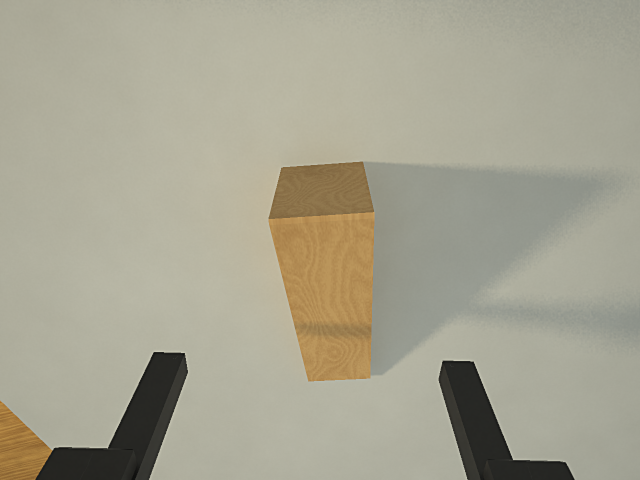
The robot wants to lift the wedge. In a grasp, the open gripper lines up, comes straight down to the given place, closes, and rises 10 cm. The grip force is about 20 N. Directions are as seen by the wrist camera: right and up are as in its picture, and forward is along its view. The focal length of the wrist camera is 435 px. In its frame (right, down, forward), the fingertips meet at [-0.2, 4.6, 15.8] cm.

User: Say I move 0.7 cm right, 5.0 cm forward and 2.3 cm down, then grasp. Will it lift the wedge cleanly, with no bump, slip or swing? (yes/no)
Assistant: no
